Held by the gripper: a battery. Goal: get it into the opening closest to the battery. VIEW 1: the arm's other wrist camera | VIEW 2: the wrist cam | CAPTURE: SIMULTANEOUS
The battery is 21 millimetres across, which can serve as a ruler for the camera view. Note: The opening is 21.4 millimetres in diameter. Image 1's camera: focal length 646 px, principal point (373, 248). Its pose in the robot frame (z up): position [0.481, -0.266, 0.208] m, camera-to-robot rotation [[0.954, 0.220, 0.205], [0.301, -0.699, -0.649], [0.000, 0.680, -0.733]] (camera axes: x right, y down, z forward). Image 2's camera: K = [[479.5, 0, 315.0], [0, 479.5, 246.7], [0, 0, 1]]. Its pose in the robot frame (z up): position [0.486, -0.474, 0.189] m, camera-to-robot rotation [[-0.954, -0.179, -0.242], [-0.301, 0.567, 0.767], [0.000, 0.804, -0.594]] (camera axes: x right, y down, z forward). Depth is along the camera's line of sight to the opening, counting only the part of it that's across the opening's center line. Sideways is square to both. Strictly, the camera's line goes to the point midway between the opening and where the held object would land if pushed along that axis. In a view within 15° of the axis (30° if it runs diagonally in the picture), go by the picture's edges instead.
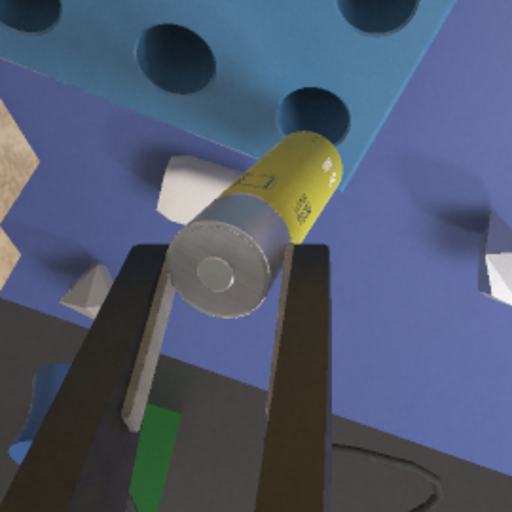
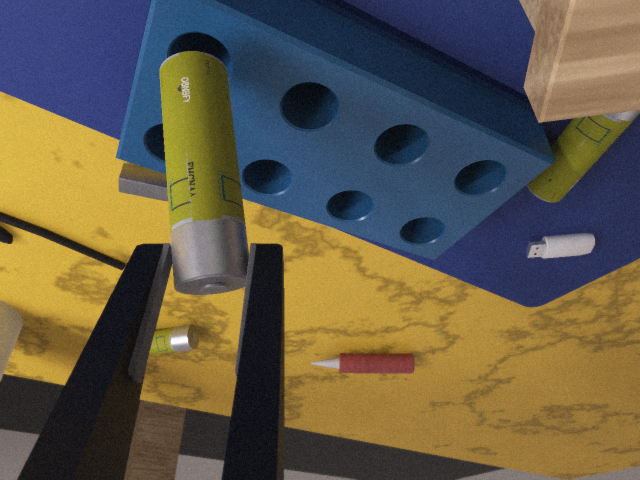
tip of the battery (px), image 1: (307, 166)
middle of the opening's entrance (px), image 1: (313, 120)
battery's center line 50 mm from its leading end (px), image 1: (251, 232)
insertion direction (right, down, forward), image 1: [0.00, -0.68, 0.73]
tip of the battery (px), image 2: (193, 73)
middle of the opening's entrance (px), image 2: (201, 63)
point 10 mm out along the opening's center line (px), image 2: (196, 80)
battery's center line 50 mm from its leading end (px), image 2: (207, 218)
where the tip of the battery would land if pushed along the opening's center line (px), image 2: (200, 46)
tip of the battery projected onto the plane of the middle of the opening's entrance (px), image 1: (310, 137)

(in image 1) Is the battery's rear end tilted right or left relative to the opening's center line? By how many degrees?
left, 12°

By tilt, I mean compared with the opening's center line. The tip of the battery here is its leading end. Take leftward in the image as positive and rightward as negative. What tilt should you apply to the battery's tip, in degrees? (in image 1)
12°

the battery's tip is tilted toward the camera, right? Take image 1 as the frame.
no

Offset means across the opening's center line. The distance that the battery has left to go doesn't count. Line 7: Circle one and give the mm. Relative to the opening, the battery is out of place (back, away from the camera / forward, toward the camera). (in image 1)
Back, away from the camera, 6.2 mm

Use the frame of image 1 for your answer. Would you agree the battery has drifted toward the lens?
No

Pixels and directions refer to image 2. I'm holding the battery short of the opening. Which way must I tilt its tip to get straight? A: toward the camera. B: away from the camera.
B

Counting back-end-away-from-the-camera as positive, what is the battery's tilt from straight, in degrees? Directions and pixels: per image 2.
14 degrees

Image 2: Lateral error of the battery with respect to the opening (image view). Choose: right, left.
Left
